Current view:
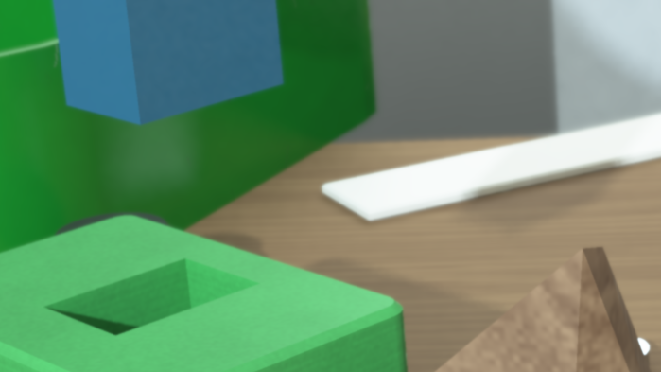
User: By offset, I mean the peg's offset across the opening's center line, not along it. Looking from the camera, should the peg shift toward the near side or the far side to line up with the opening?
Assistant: Far side
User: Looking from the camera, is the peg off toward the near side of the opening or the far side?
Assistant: Near side
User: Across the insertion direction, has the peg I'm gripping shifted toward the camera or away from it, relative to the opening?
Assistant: It has shifted toward the camera.
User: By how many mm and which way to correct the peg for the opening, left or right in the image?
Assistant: 6 mm left
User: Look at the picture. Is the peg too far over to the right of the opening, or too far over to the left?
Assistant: right
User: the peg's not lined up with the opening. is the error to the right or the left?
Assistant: to the right
